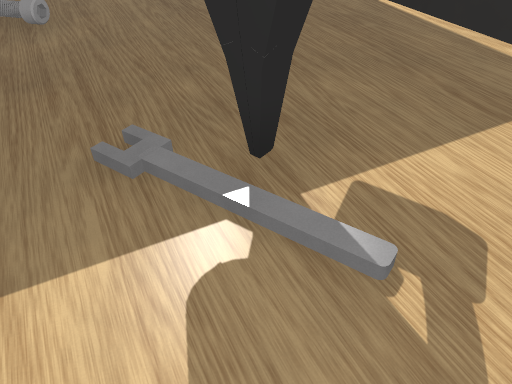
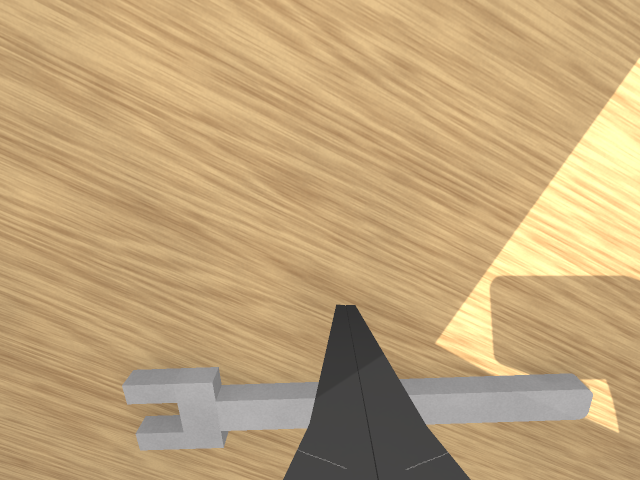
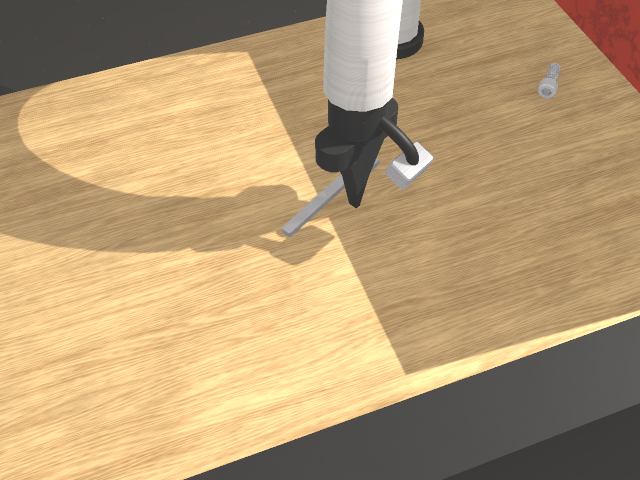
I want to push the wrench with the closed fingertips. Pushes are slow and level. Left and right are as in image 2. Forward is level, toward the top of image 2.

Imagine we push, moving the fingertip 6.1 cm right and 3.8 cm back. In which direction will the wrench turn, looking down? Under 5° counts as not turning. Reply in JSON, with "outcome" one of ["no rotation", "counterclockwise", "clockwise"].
{"outcome": "clockwise"}
